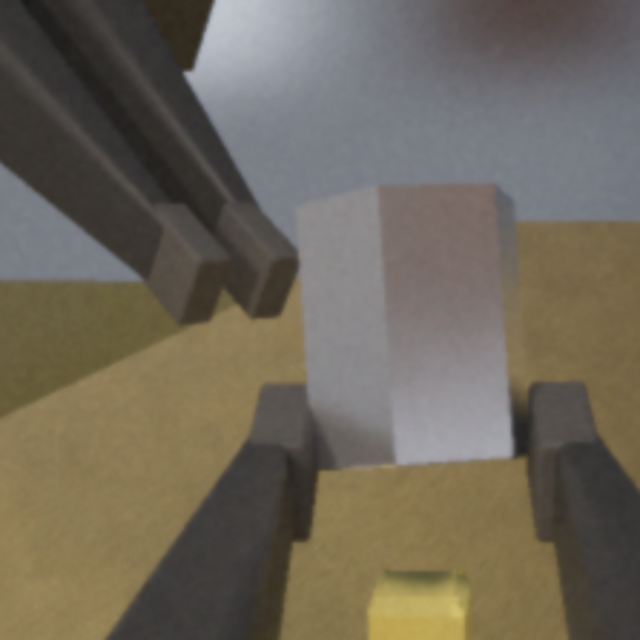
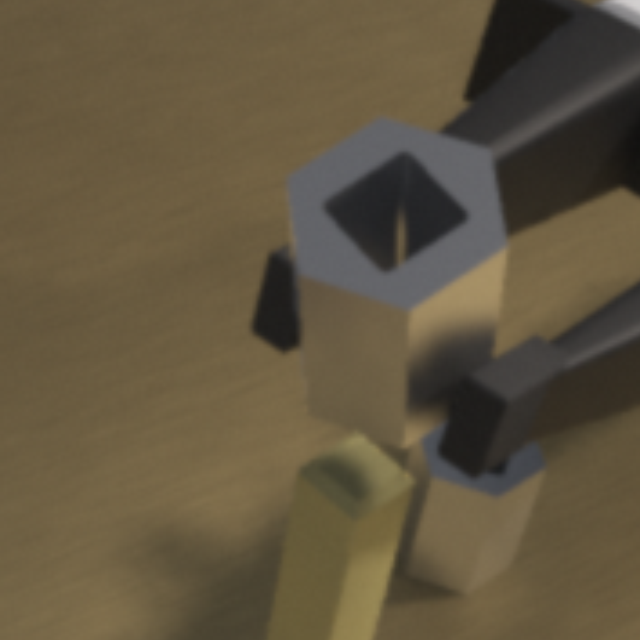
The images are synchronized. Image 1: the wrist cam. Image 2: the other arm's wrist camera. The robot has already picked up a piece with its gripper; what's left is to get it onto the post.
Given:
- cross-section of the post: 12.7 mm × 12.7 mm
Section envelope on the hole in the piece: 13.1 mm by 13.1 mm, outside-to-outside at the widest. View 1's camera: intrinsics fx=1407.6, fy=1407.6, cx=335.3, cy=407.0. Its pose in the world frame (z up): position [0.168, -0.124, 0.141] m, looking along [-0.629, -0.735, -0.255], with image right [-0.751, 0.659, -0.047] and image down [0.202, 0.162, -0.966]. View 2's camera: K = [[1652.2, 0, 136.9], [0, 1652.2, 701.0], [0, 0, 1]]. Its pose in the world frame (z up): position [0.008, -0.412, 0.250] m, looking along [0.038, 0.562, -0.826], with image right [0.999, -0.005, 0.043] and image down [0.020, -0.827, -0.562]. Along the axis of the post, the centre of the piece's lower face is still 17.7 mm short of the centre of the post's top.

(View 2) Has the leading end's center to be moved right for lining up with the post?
No
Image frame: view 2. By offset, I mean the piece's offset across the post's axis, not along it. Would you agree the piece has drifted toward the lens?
No
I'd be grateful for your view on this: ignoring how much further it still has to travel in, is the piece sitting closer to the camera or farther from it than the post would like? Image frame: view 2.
farther
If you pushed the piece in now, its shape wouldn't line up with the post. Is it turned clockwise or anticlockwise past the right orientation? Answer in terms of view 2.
It's turned clockwise past it.
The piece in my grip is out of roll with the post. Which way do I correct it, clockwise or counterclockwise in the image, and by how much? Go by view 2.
Counterclockwise, by 7°.
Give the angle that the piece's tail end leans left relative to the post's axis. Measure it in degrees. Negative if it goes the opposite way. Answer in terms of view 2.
6
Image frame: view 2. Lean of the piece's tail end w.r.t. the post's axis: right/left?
Left
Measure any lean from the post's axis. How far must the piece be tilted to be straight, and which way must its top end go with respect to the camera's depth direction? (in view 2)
15 degrees, top end away from the camera
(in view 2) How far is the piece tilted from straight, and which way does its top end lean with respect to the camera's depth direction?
15 degrees, top end toward the camera
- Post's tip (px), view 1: (419, 583)
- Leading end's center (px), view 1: (424, 463)
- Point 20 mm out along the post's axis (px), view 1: (414, 436)
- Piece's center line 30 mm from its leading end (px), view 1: (408, 224)
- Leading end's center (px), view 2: (390, 360)
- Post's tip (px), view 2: (358, 467)
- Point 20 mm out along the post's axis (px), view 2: (380, 367)
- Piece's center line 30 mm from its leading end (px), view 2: (394, 225)
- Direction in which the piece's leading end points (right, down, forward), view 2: [0.13, 0.36, 0.92]
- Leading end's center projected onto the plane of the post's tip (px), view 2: (370, 448)
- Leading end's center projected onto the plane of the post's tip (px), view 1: (428, 595)
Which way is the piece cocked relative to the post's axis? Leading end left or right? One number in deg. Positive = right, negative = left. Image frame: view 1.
2
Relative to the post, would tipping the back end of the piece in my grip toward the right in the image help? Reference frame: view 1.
Yes
